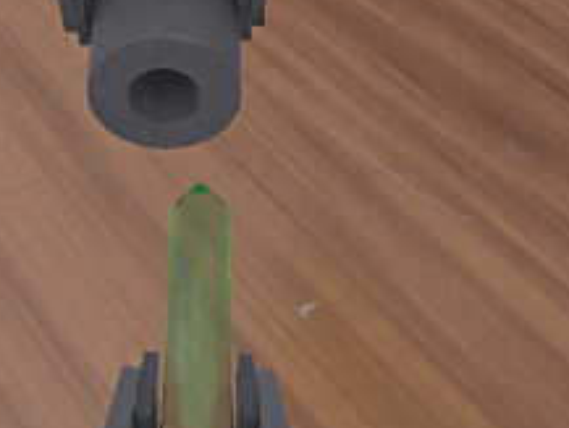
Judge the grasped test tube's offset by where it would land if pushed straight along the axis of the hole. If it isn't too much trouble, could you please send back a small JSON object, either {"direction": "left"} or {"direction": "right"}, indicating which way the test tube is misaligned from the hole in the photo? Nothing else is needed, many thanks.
{"direction": "right"}
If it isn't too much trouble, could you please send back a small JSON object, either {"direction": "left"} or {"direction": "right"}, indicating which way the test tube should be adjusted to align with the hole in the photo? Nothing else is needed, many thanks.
{"direction": "left"}
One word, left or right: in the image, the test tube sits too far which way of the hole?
right
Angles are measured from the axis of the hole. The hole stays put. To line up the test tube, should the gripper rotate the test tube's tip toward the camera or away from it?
Rotate the tip 15° toward the camera.
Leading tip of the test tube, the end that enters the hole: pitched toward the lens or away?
Away
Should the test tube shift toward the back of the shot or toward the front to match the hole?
Toward the front
